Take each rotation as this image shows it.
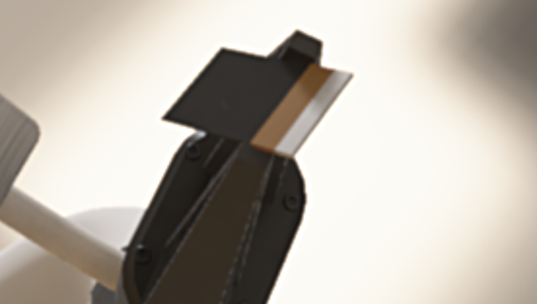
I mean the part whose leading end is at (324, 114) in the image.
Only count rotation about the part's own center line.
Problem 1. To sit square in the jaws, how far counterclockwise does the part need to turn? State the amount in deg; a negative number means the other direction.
13
